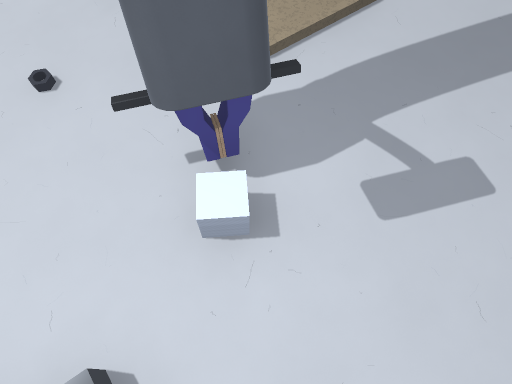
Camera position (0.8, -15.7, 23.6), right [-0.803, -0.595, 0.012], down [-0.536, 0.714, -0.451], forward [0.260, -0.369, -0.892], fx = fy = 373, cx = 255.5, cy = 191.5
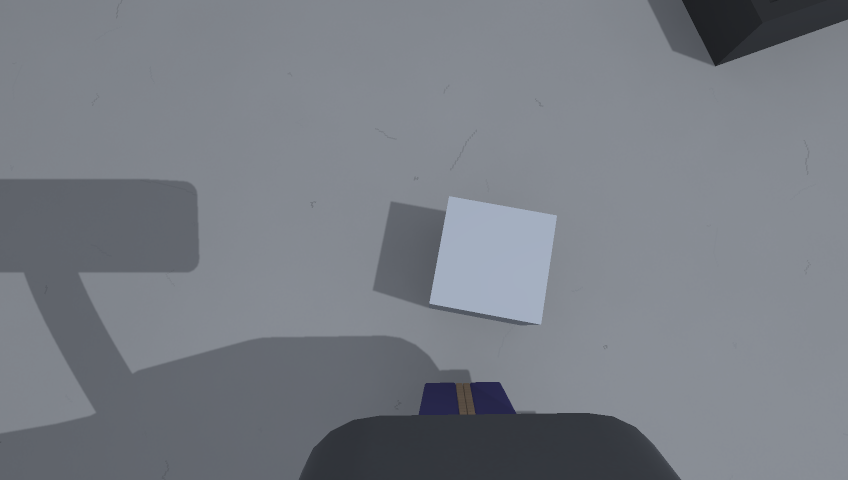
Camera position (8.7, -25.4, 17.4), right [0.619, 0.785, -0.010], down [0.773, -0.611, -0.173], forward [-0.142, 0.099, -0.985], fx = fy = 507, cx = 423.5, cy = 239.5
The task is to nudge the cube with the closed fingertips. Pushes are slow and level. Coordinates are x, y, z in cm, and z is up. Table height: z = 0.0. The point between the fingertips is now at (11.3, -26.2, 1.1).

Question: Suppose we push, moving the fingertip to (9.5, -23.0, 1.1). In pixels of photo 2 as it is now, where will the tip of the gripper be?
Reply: (504, 300)

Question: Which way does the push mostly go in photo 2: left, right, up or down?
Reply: up

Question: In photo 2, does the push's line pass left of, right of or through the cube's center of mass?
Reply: Right of it

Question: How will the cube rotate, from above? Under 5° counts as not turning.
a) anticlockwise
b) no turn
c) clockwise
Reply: a
